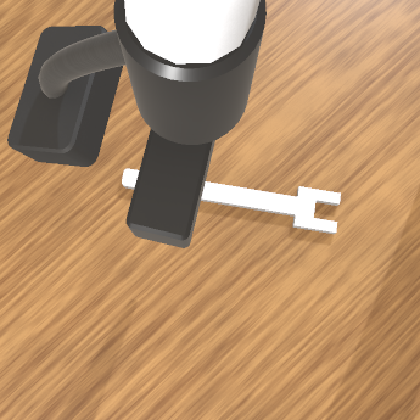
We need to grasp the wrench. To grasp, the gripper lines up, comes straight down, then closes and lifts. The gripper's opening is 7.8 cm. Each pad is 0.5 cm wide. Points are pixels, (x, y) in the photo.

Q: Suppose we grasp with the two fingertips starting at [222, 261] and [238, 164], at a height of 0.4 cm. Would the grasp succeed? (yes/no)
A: yes
